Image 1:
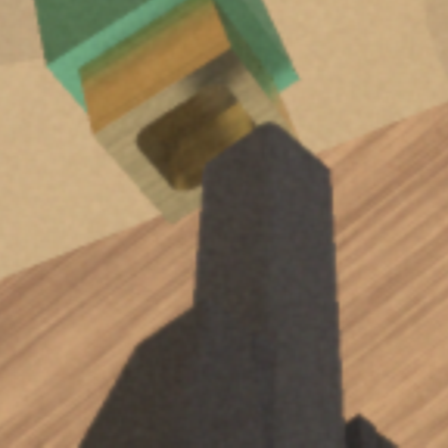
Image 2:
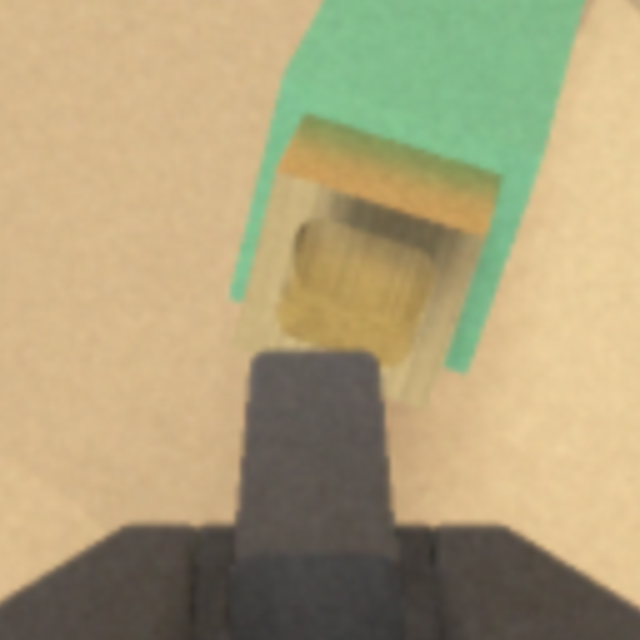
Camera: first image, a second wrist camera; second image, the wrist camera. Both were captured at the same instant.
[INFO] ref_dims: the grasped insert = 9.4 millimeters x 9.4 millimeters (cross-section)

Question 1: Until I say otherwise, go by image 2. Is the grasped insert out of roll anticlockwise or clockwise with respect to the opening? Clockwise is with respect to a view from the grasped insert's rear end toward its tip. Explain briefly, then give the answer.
Across its tip, its midline runs from (249, 410) to (380, 410)
Matched to the opening, that would run from (251, 395) to (377, 426)
So it's rolled about 15° anticlockwise
Final answer: anticlockwise
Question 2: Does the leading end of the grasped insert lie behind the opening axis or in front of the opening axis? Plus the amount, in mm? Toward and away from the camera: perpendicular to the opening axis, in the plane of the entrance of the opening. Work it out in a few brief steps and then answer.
Image 2: tip at (314, 410), opening at (353, 294)
Image 1: tip at (267, 172), opening at (200, 138)
Let g be the gap along the axis, d the offset away from image 2's camera, and s the offset to the right in image 2
s ≈ 0.4 mm
In image 2 it looks 8.9 mm out along the axis: 0.52 g + 0.85 d = 8.9
In image 1 it looks 5.0 mm out along the axis: 0.7 g - 0.14 d - 0.7 s = 5.0
Solving: g = 8.6 mm, d = 5.2 mm
Final answer: 5.2 mm behind
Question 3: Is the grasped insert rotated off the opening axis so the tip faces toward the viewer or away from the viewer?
away
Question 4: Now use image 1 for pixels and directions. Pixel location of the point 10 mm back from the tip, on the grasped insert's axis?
(266, 258)
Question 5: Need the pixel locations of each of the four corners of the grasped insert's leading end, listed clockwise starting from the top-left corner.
(196, 170), (270, 116), (337, 174), (264, 225)
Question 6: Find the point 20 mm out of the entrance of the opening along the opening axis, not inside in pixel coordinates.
(254, 301)
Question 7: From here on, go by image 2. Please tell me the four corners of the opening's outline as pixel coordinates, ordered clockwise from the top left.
(301, 211), (442, 256), (404, 373), (269, 331)
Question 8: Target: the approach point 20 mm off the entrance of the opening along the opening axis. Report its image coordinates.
(296, 442)
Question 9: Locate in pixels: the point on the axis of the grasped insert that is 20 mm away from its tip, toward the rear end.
(314, 525)
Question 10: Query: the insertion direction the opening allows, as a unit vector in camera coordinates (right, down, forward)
[0.21, -0.60, 0.77]
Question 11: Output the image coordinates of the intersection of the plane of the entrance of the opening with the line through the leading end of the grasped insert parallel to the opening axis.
(338, 350)
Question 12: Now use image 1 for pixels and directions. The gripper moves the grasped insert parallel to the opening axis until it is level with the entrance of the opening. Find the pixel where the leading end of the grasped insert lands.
(243, 110)
